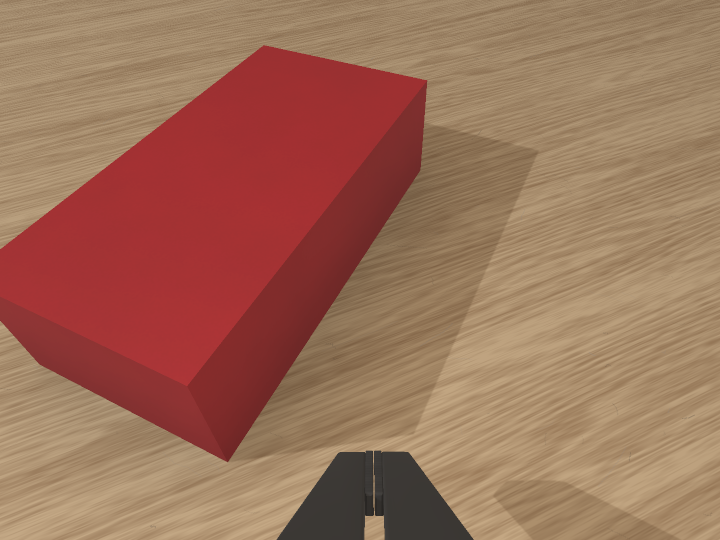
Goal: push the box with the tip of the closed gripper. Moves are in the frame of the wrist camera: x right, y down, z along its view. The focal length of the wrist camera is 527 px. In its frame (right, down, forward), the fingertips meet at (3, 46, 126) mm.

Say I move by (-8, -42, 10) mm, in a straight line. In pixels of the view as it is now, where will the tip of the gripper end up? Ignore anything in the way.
(340, 283)

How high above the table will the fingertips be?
57 mm

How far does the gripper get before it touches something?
All the way

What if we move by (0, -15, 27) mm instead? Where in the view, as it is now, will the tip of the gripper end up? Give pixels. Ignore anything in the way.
(371, 375)

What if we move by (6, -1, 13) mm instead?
(394, 438)

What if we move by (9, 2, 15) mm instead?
(404, 445)

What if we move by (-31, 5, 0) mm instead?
(244, 482)

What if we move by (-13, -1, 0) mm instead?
(318, 457)

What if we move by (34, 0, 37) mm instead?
(480, 416)

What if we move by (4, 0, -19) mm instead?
(393, 492)
